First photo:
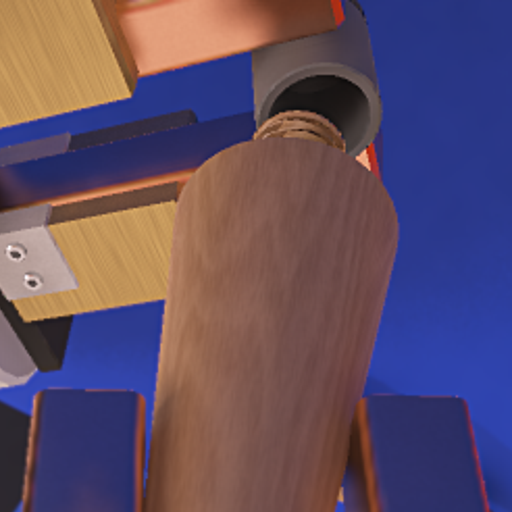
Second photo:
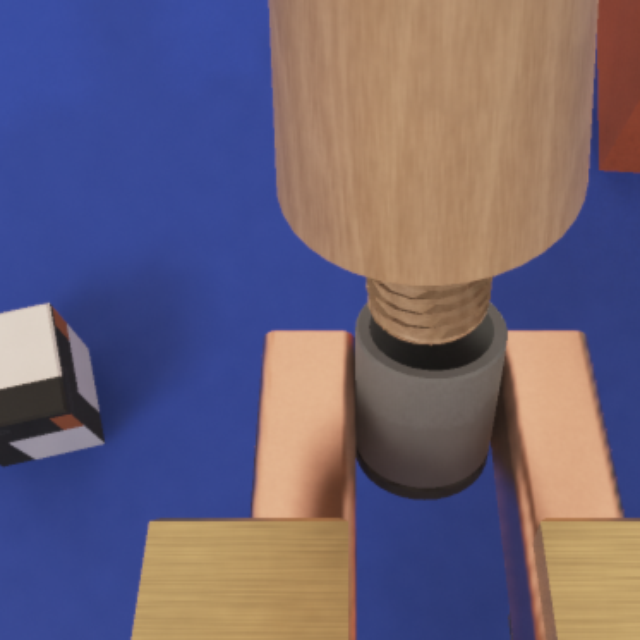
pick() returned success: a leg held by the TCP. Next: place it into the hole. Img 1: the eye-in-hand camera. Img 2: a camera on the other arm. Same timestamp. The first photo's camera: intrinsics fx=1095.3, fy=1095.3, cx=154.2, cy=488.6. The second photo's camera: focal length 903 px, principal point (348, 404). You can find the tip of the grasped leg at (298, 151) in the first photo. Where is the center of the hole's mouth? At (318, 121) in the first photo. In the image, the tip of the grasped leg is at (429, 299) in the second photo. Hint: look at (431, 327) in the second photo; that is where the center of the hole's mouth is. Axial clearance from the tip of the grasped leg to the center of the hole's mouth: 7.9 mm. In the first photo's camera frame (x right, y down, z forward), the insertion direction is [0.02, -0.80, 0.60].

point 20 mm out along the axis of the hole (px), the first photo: (328, 198)
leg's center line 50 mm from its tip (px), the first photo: (261, 370)
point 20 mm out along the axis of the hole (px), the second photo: (442, 202)
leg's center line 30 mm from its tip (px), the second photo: (430, 101)
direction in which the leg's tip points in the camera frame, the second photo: [0.07, 0.57, 0.82]
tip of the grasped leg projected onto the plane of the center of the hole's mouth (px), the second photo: (425, 345)
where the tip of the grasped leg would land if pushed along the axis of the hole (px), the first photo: (295, 121)

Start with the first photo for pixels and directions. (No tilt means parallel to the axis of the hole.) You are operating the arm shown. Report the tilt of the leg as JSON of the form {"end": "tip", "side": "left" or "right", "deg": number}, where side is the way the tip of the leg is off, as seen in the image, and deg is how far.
{"end": "tip", "side": "right", "deg": 9}

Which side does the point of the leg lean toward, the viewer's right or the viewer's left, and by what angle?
The viewer's right, 9°

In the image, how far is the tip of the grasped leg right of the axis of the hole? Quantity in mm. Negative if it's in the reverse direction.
-4

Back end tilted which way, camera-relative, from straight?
Toward the camera.

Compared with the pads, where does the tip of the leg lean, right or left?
right

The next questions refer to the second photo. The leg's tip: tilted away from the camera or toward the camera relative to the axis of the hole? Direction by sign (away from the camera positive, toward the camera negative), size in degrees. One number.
9
